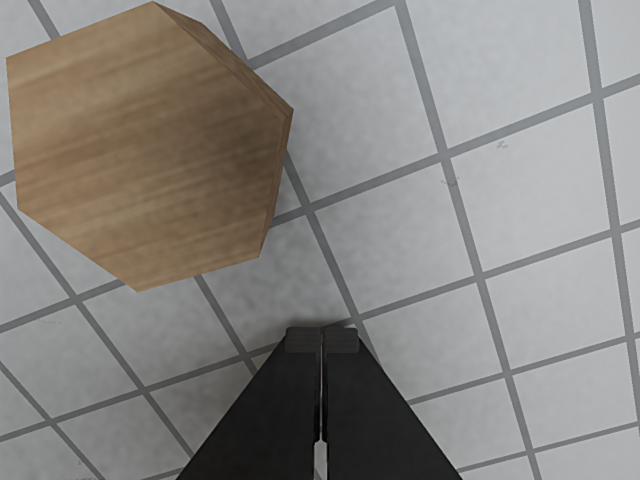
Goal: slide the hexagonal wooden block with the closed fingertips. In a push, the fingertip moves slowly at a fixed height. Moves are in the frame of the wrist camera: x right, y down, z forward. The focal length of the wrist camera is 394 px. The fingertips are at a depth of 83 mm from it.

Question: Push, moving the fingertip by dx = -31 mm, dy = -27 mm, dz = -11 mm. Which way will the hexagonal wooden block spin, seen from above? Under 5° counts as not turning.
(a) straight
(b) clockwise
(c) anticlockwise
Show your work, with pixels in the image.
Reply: The push goes from [321, 344] to [148, 211].
In the image, it goes mostly left.
The center of mass is at [170, 153]. Projected to the push's height, it's at [180, 148].
The push's line passes below the center of mass.
Pushing left, below the center of mass, turns it clockwise.
Answer: b
